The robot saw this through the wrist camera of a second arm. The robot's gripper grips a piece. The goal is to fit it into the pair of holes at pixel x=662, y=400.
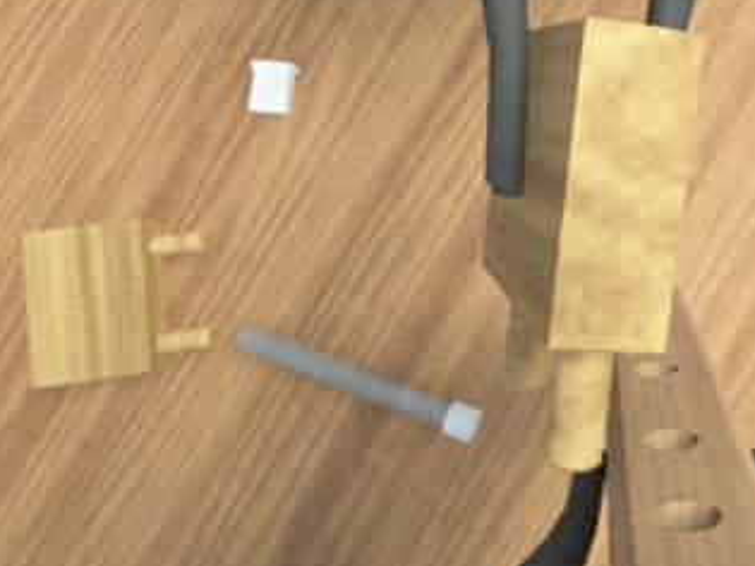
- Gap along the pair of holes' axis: 1 mm
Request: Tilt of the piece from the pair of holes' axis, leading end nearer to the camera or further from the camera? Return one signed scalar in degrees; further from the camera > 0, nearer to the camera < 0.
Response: -2
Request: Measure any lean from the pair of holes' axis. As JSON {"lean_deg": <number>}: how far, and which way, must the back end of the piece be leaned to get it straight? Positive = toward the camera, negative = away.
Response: {"lean_deg": 2}
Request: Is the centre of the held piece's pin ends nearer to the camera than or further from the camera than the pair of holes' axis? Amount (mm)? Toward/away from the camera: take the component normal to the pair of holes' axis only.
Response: 8 mm nearer
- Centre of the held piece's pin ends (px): (545, 419)
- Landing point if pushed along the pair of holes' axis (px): (545, 424)
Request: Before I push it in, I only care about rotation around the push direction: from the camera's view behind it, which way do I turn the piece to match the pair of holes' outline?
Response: Clockwise
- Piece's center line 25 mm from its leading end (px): (566, 237)
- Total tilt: 8°
